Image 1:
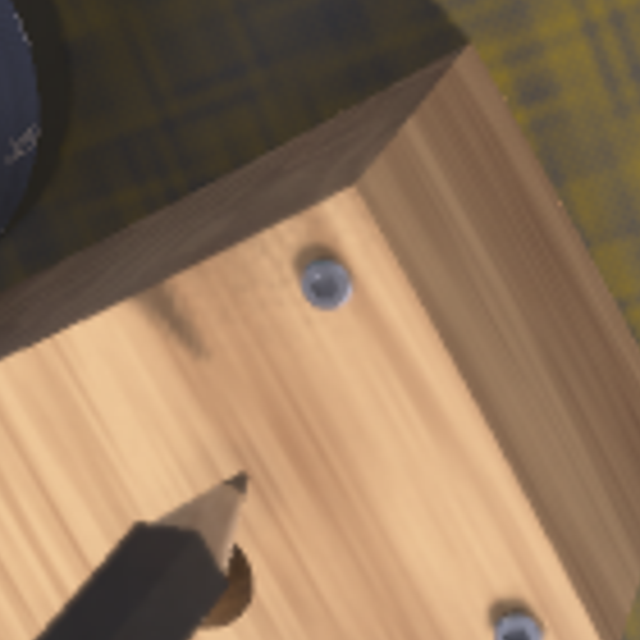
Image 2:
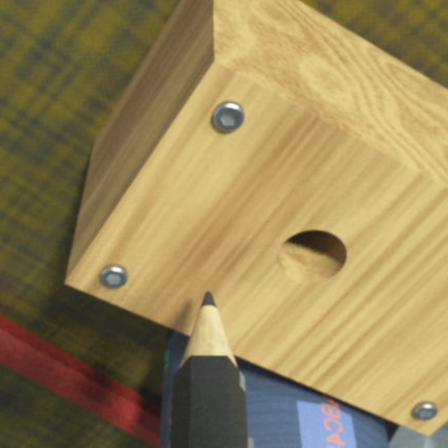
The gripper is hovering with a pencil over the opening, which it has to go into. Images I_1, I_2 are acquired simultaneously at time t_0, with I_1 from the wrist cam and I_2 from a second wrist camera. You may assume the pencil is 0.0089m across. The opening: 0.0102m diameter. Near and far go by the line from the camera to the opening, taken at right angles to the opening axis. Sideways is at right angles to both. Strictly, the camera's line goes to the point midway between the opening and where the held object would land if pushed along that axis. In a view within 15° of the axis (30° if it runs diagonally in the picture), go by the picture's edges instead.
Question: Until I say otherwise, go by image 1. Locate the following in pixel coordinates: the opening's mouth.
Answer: (194,575)
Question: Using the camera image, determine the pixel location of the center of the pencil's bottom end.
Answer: (243,477)
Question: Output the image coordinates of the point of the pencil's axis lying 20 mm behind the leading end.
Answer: (139,611)
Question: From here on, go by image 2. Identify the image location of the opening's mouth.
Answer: (311,257)
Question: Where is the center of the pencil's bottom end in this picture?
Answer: (208,293)
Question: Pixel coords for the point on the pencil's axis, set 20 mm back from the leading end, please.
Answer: (208,409)
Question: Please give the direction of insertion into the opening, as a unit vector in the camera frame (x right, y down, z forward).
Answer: [-0.01, -0.58, 0.81]
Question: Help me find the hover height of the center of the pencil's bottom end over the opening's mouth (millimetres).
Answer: 7.0 mm
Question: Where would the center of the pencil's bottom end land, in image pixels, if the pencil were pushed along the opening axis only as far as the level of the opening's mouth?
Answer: (208,260)
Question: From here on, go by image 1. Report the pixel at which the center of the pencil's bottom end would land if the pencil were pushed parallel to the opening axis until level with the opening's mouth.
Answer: (273,436)
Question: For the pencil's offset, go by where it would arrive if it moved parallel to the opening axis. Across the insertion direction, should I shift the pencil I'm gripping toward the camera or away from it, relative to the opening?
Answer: I should shift it away from the camera.
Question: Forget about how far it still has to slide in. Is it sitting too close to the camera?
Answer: Yes
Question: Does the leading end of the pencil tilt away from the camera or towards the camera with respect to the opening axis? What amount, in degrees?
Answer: 0°
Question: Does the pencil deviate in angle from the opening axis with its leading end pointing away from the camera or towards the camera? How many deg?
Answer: 0°
